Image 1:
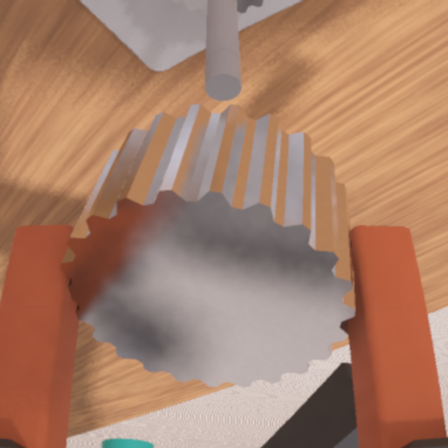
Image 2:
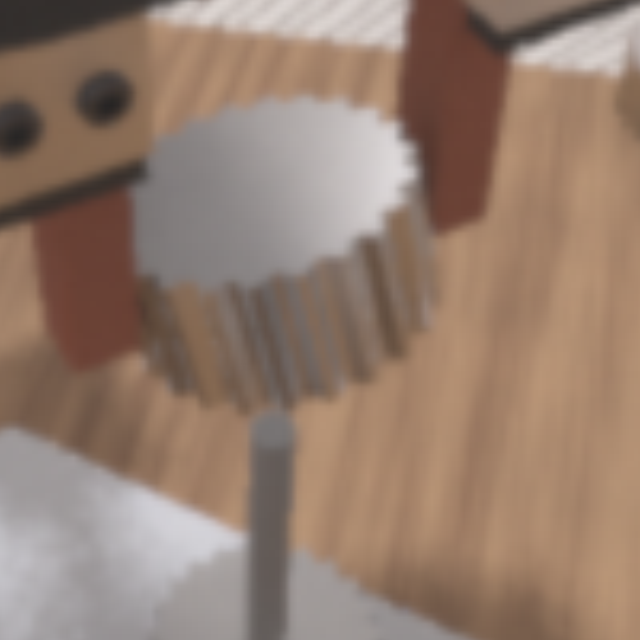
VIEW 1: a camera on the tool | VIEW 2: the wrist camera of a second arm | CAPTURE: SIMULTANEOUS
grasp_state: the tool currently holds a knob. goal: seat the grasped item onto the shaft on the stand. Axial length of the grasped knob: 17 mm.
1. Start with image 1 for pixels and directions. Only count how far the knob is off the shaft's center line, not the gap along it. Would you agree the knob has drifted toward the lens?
No
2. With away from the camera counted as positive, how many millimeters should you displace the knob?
-2.0 mm
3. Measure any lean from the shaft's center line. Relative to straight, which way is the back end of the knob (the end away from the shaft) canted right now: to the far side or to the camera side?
Camera side
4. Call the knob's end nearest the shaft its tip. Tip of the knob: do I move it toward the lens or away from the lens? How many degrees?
Toward the lens, 13°
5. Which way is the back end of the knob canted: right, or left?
It's canted left.
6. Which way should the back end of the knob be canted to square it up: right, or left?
It should be canted right.
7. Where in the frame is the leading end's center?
(222, 214)
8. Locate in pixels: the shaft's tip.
(223, 87)
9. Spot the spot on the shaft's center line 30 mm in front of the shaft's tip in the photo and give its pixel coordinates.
(225, 242)
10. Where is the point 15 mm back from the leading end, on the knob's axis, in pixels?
(205, 298)
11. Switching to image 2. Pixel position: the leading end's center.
(284, 306)
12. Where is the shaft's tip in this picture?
(273, 429)
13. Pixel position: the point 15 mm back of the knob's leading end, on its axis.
(254, 197)
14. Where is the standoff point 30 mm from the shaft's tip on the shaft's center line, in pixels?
(279, 256)
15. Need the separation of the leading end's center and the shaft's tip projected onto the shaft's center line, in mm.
24.2 mm
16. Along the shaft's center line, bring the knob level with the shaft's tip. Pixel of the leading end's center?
(279, 441)
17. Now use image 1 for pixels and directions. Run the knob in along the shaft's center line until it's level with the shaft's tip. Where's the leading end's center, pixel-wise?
(221, 96)
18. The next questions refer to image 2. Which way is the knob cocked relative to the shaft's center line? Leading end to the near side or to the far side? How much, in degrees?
Near side, 7 deg
